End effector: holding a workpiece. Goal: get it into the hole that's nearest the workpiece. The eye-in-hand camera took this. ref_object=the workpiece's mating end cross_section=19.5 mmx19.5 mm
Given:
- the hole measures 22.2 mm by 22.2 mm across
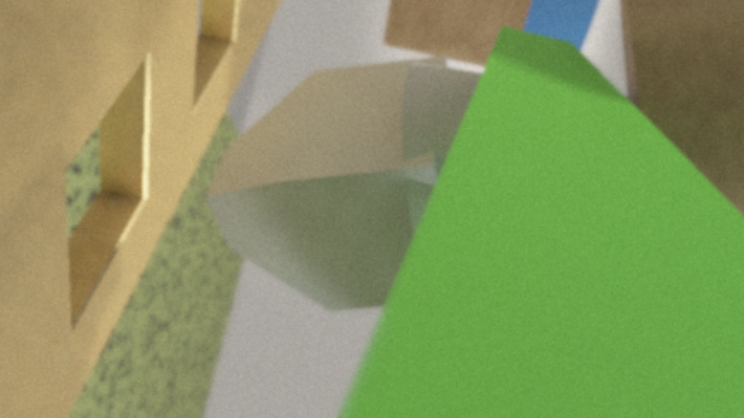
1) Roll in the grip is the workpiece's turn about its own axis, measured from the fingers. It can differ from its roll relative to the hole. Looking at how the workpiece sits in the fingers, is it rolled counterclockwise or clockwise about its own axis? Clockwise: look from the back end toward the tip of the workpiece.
Counterclockwise

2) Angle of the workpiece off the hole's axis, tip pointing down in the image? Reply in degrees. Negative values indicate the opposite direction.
16

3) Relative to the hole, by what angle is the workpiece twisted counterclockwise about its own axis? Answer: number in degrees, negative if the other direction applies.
3

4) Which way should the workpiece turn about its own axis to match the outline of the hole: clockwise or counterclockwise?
Clockwise

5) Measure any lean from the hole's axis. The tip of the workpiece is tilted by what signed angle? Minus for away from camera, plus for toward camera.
-16°

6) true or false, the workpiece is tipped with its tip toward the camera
false

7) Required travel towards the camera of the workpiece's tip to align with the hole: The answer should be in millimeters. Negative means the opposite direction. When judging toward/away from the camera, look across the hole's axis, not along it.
2

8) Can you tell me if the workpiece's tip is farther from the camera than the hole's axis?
Yes

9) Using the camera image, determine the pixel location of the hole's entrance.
(112, 187)

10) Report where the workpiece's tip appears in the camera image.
(227, 198)

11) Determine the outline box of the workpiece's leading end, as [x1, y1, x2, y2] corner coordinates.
[205, 148, 248, 249]

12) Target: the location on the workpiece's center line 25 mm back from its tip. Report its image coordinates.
(439, 176)

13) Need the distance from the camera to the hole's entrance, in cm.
11.0 cm

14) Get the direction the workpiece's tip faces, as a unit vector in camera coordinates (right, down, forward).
[-0.99, 0.11, 0.11]

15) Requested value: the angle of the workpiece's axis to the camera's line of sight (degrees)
66

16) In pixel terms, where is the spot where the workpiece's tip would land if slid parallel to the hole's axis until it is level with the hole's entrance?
(119, 176)
